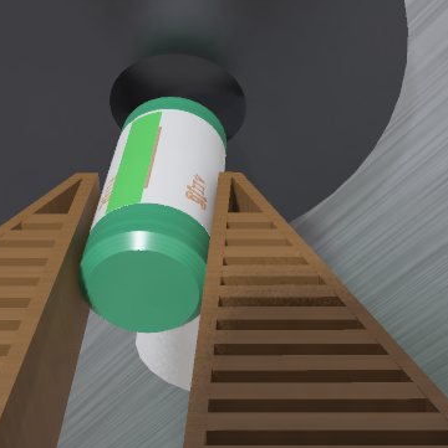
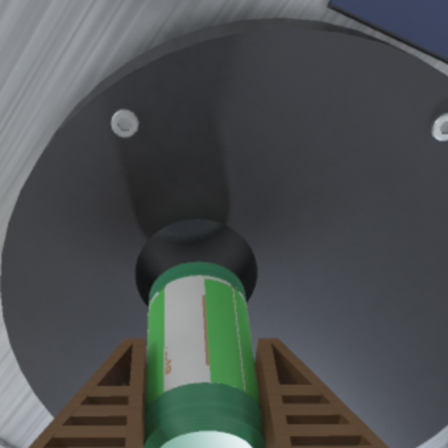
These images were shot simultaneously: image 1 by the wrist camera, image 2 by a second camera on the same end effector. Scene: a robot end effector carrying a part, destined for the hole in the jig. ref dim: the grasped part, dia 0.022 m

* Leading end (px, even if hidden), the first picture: (175, 136)
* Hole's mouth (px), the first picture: (178, 106)
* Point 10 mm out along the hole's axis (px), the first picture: (174, 139)
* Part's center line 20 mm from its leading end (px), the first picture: (163, 195)
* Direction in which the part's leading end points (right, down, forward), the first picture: [0.01, -0.46, 0.89]
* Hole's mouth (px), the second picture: (196, 276)
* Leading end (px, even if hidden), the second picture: (196, 293)
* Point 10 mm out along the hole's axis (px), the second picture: (197, 296)
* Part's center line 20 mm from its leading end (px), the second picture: (199, 357)
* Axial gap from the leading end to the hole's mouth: 9.1 mm
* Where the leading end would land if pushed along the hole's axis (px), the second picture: (195, 275)
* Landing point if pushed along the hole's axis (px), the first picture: (178, 107)
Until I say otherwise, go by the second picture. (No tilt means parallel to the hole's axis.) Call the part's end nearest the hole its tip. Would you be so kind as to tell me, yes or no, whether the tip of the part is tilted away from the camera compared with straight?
No
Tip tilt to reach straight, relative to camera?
11° away from the camera.
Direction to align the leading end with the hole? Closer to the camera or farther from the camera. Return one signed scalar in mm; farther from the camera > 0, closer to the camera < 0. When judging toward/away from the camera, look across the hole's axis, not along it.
0.3
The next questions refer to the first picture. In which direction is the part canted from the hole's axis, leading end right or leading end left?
Right
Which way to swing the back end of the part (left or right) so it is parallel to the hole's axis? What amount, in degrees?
2 degrees right
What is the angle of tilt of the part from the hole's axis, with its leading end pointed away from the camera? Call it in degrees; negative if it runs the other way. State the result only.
11
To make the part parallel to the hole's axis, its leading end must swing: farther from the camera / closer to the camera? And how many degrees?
11 degrees closer
